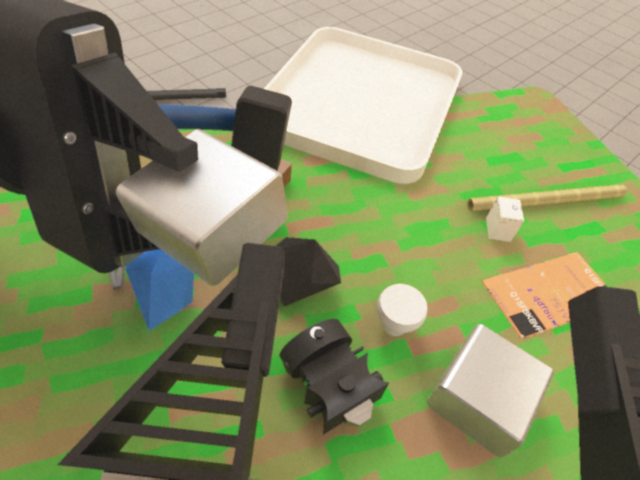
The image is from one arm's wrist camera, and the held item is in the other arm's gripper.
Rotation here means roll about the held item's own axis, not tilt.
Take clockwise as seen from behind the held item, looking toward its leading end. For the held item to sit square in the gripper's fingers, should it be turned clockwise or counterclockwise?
Counterclockwise
